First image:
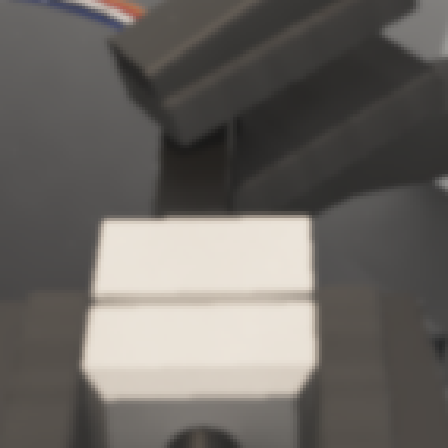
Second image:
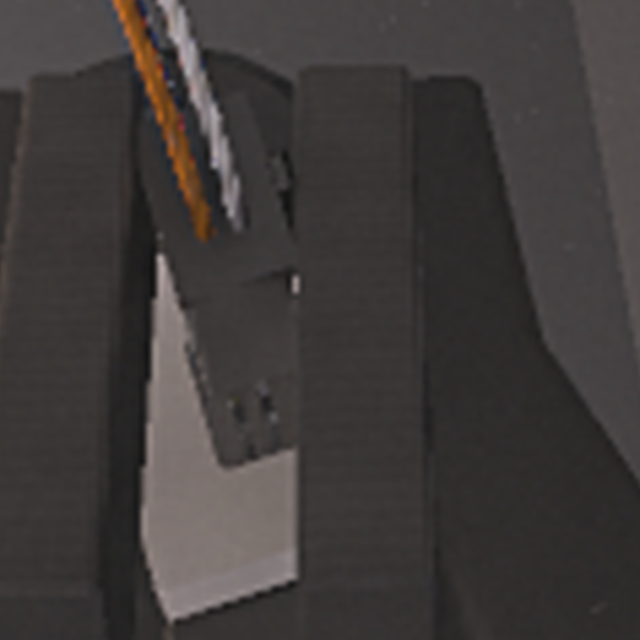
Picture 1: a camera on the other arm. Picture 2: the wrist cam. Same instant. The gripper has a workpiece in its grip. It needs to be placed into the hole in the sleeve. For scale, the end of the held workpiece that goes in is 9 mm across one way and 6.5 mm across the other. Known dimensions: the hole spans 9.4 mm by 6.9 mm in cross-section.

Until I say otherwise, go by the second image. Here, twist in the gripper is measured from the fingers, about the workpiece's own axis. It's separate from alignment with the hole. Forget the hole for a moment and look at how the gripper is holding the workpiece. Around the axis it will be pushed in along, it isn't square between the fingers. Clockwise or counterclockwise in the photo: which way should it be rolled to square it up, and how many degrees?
clockwise, 16 degrees
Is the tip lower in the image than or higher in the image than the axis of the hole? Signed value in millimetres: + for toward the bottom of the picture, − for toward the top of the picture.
-2.3
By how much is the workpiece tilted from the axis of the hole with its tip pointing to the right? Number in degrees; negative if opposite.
0
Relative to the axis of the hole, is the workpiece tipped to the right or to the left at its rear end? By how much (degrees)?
0°
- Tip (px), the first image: [192, 233]
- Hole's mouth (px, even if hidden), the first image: [210, 288]
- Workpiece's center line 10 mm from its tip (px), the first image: [195, 181]
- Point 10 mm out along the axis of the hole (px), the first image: [212, 230]
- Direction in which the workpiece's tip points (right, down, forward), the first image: [0.01, 0.55, -0.83]
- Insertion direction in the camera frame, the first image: [0.01, 0.55, -0.83]
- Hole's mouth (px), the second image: [249, 389]
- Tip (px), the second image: [236, 317]
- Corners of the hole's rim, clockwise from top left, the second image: [182, 339], [277, 309], [317, 440], [220, 472]
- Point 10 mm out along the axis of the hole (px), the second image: [242, 353]
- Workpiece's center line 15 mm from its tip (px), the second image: [223, 252]
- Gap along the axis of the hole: 10.1 mm
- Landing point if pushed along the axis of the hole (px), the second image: [243, 355]
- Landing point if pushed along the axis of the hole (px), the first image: [188, 290]
